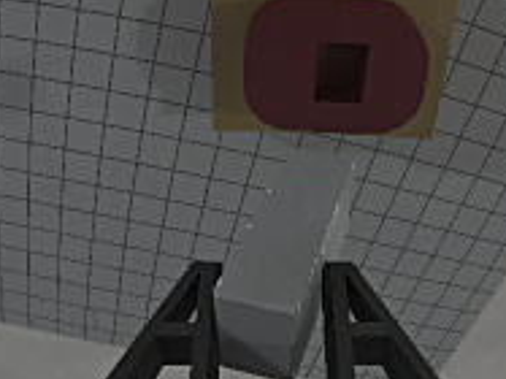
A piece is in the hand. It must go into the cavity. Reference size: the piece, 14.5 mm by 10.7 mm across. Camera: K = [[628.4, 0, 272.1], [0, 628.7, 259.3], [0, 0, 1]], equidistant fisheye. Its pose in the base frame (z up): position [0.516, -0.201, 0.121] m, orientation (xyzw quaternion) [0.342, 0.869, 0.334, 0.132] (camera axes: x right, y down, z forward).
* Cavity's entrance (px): (341, 73)
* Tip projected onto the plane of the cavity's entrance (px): (308, 73)
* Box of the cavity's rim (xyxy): [313, 41, 369, 103]
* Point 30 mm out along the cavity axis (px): (355, 139)
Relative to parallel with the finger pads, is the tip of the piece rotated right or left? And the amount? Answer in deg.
Right, 17 deg
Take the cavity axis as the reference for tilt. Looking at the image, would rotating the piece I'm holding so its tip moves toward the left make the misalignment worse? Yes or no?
No
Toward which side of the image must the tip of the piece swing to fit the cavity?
Left
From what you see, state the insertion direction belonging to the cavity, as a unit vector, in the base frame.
[0.00, 0.00, -1.00]
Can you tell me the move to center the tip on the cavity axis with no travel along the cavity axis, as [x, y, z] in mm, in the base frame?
[-5.6, 5.0, 0.0]
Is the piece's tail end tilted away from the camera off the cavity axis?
No
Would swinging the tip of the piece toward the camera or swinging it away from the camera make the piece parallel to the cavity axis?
Toward
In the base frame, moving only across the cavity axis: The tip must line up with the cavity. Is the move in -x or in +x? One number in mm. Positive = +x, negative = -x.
-5.6
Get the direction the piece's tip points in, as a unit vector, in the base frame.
[-0.20, 0.21, -0.96]
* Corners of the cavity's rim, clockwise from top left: (318, 41), (369, 44), (362, 103), (313, 101)
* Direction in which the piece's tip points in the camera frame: [0.29, -0.63, 0.72]
